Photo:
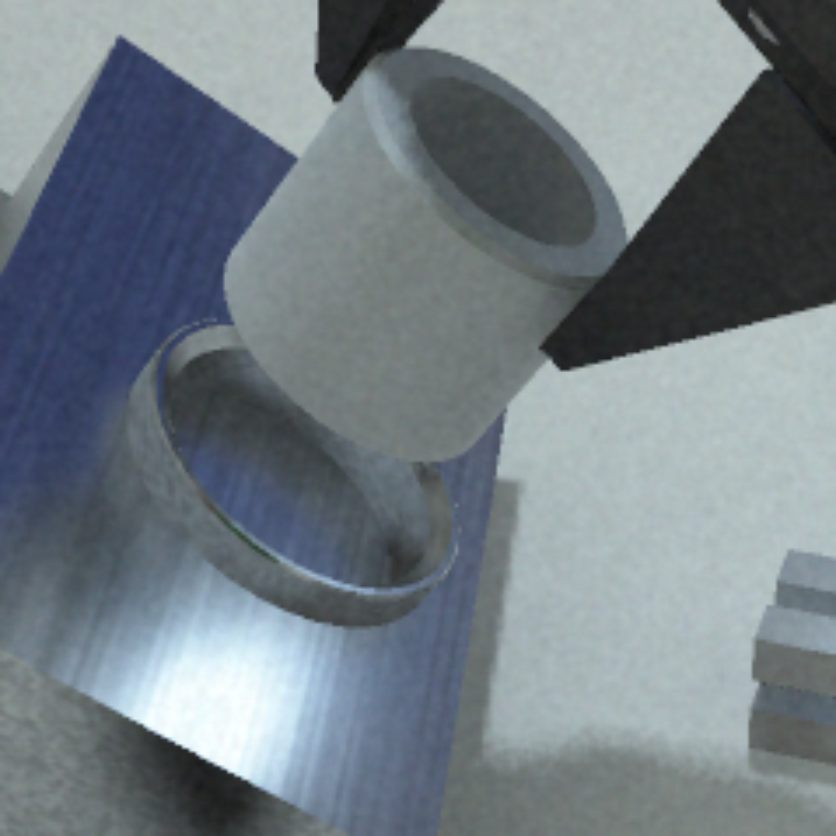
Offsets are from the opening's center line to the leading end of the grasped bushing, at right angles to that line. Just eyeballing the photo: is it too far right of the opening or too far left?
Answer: It's too far left.
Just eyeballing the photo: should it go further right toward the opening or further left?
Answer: It should go further right.
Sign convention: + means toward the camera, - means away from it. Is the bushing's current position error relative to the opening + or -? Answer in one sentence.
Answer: The error is +.
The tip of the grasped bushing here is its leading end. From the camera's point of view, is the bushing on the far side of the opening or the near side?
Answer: The near side
